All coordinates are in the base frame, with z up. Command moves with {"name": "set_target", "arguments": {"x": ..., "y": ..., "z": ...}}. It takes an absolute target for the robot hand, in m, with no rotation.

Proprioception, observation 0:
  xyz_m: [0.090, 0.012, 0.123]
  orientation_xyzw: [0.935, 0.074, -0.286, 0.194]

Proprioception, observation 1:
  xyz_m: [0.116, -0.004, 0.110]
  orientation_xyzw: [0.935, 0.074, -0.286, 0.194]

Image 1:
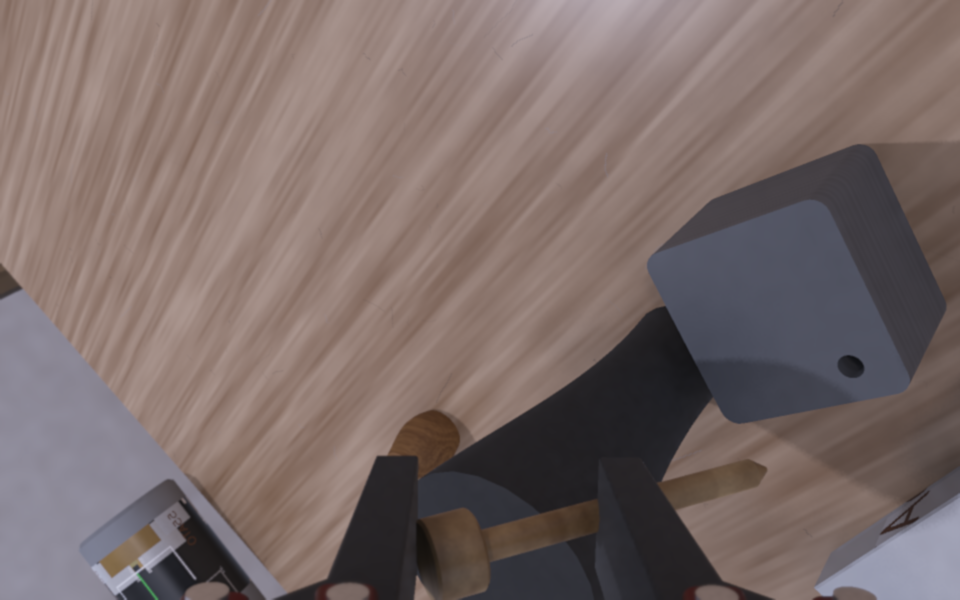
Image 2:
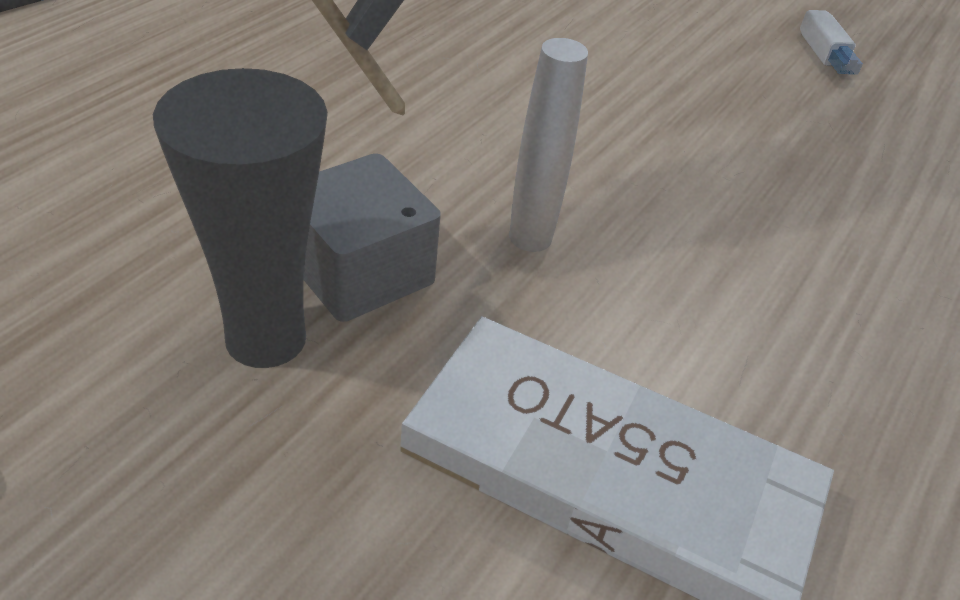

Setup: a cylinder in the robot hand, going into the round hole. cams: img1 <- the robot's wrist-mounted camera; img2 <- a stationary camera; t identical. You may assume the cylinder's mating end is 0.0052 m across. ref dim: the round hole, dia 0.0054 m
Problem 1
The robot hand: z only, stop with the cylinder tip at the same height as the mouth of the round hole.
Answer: {"name": "set_target", "arguments": {"x": 0.116, "y": -0.004, "z": 0.069}}
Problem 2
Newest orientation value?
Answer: [0.935, 0.074, -0.286, 0.194]
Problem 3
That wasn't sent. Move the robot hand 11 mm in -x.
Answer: {"name": "set_target", "arguments": {"x": 0.105, "y": -0.004, "z": 0.110}}
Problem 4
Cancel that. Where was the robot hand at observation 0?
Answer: [0.090, 0.012, 0.123]
